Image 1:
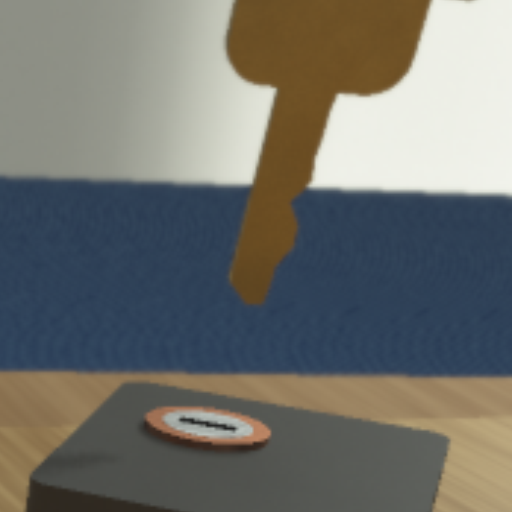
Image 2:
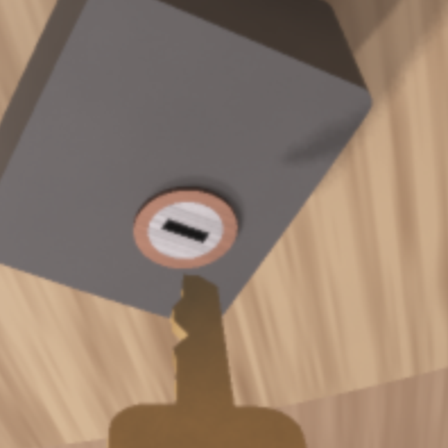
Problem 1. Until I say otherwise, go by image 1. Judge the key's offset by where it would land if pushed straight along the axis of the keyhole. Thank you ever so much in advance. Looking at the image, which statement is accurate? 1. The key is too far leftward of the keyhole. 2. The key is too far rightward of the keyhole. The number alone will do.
2
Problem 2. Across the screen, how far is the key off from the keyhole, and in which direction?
3.4 mm to the right
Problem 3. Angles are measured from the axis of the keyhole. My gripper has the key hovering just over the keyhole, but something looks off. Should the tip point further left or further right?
Further right.
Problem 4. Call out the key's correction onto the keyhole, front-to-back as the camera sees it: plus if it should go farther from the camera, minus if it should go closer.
+8.1 mm
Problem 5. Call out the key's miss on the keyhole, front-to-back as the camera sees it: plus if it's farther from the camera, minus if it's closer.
-8.1 mm
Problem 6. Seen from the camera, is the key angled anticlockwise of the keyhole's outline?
Yes
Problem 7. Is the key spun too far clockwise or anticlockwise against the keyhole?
anticlockwise
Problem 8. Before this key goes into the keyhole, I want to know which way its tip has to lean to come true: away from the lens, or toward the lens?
Toward the lens
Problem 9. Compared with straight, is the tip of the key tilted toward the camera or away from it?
The tip is tilted 9° away from the camera.
